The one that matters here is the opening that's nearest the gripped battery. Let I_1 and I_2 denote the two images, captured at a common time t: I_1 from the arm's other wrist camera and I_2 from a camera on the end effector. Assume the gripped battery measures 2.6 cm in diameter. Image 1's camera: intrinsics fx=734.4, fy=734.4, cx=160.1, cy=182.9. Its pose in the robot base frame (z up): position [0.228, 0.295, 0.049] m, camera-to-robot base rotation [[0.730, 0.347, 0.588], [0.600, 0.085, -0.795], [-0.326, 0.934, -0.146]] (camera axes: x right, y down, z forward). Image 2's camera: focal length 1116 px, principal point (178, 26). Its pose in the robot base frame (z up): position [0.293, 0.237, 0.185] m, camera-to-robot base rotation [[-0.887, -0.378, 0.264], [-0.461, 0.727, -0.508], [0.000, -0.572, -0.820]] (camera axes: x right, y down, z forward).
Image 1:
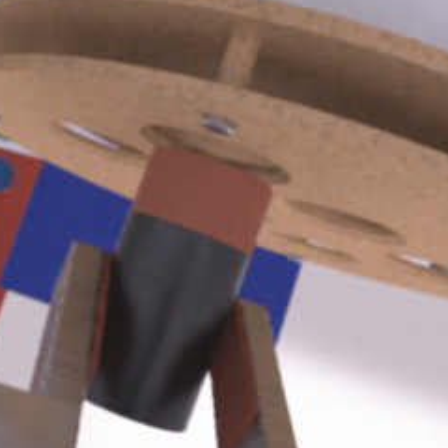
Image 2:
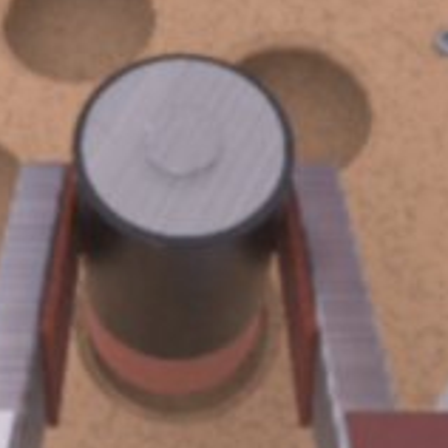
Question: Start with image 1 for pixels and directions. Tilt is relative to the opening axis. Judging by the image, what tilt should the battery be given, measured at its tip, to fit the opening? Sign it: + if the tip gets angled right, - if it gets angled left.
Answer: -2°

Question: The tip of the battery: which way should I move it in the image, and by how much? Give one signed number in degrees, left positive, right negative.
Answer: 2°

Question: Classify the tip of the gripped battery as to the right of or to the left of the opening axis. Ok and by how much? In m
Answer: 0.001 m right

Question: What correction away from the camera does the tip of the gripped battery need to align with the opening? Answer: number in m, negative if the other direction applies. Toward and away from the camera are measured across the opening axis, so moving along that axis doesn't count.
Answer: -0.001
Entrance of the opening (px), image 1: (214, 156)
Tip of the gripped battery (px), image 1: (213, 169)
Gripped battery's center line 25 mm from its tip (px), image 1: (170, 285)
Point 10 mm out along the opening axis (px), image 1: (198, 202)
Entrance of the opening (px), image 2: (178, 317)
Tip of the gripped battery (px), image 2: (172, 308)
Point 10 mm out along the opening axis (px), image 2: (178, 293)
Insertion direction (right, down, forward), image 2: [0.00, 0.57, 0.82]
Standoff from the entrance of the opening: 0.003 m
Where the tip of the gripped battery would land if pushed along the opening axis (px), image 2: (172, 314)
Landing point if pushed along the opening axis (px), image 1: (217, 158)
